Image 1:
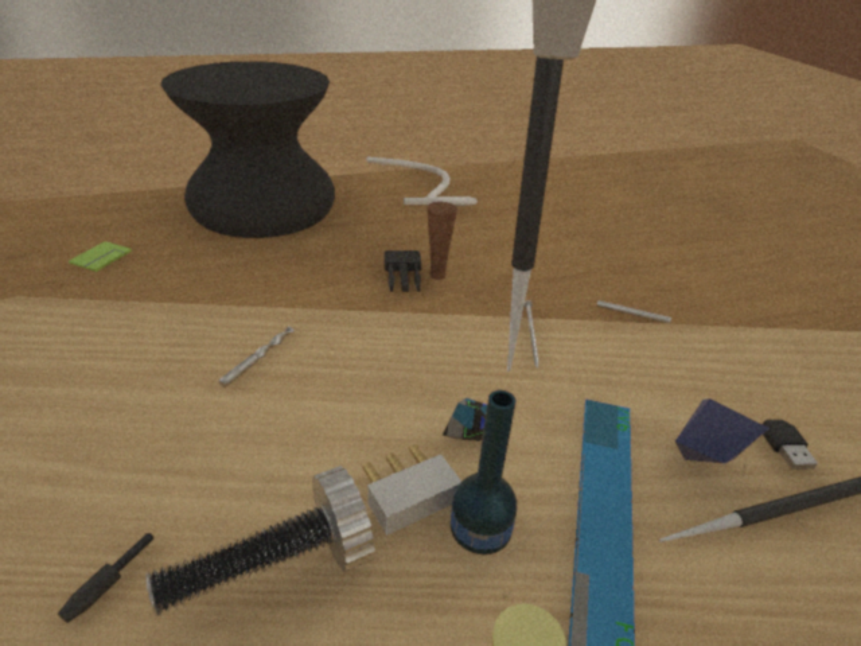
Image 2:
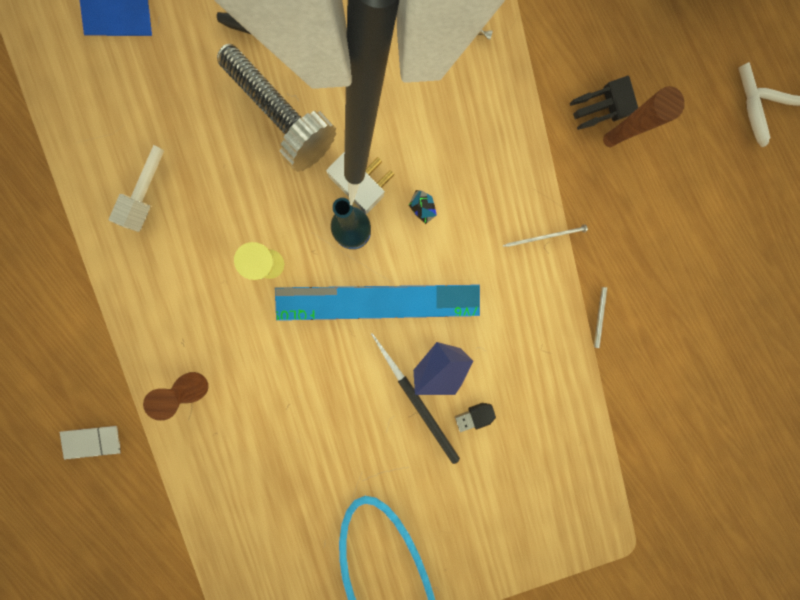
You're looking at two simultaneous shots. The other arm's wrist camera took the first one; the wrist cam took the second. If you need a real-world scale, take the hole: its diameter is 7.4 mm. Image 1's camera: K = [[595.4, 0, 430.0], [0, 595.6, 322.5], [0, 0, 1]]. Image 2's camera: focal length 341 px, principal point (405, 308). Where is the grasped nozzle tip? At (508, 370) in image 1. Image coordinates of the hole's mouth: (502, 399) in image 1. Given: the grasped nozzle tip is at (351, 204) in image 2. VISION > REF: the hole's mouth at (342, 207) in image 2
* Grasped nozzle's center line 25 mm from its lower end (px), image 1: (516, 308)
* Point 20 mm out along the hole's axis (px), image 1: (509, 356)
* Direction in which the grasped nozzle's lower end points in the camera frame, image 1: [-0.04, 0.86, 0.50]
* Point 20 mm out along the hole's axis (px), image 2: (338, 197)
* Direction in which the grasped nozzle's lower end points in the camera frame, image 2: [-0.18, -0.04, 0.98]
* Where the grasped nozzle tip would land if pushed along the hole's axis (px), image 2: (352, 208)
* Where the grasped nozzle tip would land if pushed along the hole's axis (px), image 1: (505, 390)
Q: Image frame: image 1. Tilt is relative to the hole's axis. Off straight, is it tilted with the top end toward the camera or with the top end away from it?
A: Top away
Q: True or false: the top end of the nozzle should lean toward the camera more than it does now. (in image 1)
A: True
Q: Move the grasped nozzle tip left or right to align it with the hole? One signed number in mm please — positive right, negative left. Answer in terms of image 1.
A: -1
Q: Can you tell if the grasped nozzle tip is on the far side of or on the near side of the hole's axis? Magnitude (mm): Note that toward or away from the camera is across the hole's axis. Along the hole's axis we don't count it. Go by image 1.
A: Far side, 5 mm
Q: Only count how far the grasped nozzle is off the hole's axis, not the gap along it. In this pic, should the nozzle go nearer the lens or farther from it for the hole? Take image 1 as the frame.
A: Nearer
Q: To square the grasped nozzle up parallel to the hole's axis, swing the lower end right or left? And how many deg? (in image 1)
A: Left, 2 deg
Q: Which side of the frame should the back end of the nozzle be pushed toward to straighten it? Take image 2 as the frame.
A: Left
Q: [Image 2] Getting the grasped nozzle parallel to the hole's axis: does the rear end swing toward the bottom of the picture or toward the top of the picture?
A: Down
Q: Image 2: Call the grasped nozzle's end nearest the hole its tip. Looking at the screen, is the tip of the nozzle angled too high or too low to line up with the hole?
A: Too low
